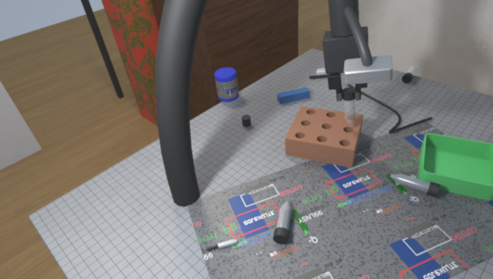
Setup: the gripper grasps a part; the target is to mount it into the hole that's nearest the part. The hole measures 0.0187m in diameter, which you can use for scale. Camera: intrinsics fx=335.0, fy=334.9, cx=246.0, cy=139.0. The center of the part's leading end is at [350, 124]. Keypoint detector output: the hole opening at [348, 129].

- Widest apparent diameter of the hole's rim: 10 px
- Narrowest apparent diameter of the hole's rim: 6 px
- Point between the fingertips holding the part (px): [348, 97]
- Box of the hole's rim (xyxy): [343, 126, 353, 132]
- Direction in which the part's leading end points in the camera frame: [0.23, 0.78, 0.58]
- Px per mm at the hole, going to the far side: 0.3
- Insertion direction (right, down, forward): [0.09, 0.78, 0.61]
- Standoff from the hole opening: 11 mm
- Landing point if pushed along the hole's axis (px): [350, 129]
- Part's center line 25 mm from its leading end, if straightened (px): [352, 113]
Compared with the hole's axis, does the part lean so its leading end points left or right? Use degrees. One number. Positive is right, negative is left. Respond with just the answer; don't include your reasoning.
8
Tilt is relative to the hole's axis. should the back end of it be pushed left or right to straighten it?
right
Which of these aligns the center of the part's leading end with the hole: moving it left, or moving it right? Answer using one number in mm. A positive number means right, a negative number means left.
-3
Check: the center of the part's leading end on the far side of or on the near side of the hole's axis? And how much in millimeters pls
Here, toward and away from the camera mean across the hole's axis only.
Unclear from this view: somewhere between 8 mm to the near side and 6 mm to the far side. A closer look or another angle would help.
